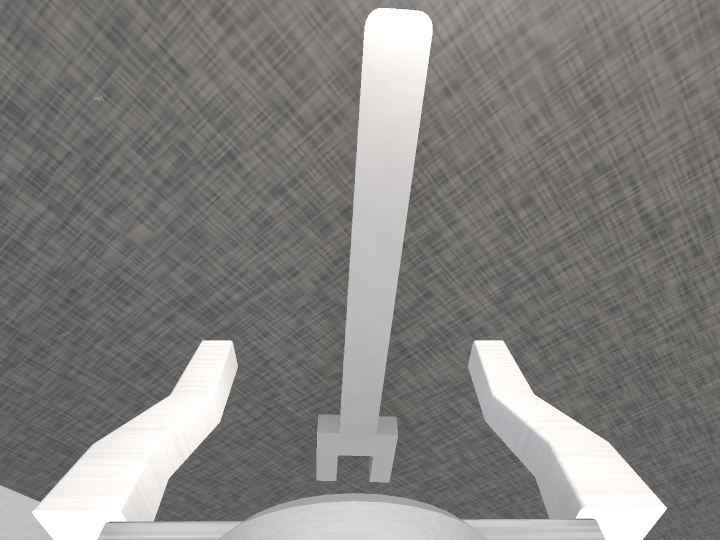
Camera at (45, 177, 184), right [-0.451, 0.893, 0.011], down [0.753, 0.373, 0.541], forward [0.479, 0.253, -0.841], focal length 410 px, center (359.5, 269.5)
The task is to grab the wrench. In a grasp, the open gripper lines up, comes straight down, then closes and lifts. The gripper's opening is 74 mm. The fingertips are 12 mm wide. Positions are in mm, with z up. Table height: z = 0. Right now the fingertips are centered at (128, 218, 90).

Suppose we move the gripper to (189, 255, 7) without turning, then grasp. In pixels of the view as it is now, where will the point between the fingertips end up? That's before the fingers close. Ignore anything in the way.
(363, 340)

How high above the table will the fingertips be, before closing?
7 mm

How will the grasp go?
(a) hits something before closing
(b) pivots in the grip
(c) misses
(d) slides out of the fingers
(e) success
e
